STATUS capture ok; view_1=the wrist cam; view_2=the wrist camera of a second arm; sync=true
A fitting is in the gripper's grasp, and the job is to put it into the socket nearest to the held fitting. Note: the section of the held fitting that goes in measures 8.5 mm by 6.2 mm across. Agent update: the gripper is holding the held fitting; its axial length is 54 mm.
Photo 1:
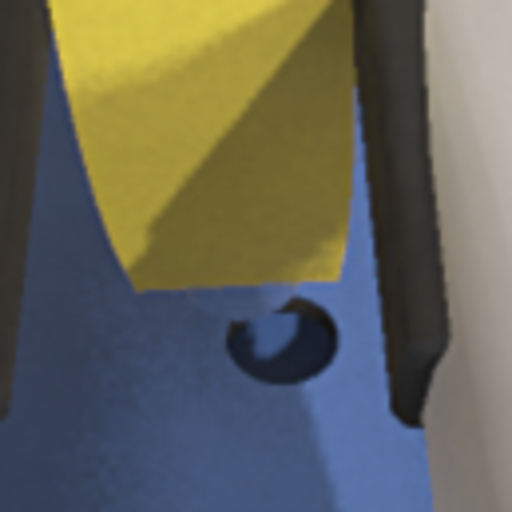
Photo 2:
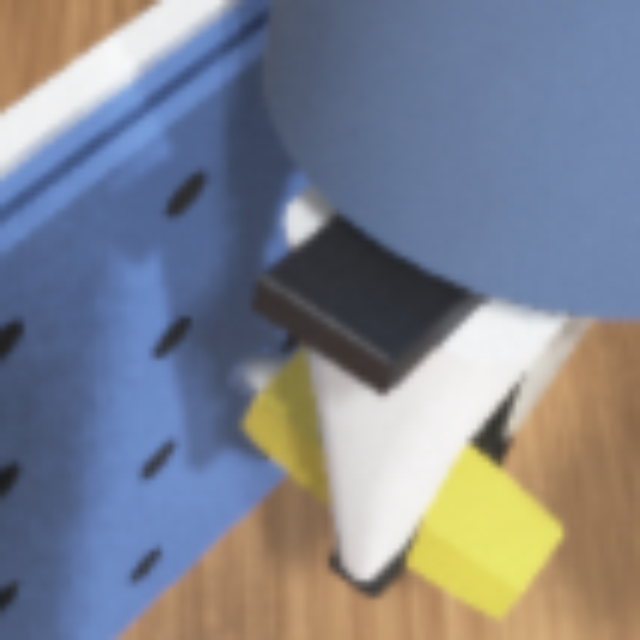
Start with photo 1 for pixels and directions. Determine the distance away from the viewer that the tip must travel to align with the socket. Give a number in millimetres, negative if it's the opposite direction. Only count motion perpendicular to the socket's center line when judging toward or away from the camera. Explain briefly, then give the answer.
Photo 1: tip at (241,281), socket at (283,338)
Photo 2: tip at (244,362), socket at (171,338)
Let g be the gap along the axis, d the offset away from photo 1's camera, and s the offset to the right in photo 1
s ≈ -3.5 mm
In photo 1 it looks 3.2 mm out along the axis: 0.38 g + 0.92 d + 0.04 s = 3.2
In photo 2 it looks 11.1 mm out along the axis: 0.93 g + 0.27 d - 0.27 s = 11.1
Solving: g = 11.2 mm, d = -1.0 mm
So: 1.0
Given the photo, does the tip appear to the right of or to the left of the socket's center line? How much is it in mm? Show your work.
Tip at (241,281), socket at (283,338)
Gap along the axis ≈ 11.3 mm
Pushed straight in, it lands at (238,347)
Its miss has a component of 43.6 px to the left
Scale that way ≈ 12.57 px/mm
Offset = 43.6 / 12.57 = 3.5 mm
So: left, 3.5 mm
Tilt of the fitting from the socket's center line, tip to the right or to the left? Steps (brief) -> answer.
Tip at (241,281)
20 mm back along its center line: (219,93)
If it were straight, that would be at (248,137)
The difference has a component of 33.7 px to the left
At about 15.29 px/mm, that's 33.7 / 15.29 = 2.2 mm
Its back end leans asin(2.2 / 20) = 6° that way, so its tip points to the right
So: right
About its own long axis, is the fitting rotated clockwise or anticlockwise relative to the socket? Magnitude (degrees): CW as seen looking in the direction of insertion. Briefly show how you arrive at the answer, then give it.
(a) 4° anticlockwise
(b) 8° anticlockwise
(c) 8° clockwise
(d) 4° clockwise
Across its tip, its midline runs from (188,284) to (295,279)
Matched to the socket, that would run from (188,287) to (295,276)
So it's rolled about 4° clockwise
So: d
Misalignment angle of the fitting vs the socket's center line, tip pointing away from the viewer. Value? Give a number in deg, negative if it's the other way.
-9
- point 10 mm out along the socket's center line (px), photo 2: (222,372)
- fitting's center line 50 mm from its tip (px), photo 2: (512,560)
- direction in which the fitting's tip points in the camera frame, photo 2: [-0.77, -0.59, 0.23]
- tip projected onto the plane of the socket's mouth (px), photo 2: (186,323)
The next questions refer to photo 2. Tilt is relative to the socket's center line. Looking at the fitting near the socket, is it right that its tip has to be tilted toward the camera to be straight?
No
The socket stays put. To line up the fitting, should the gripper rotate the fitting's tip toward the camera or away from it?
Rotate the tip 11° away from the camera.
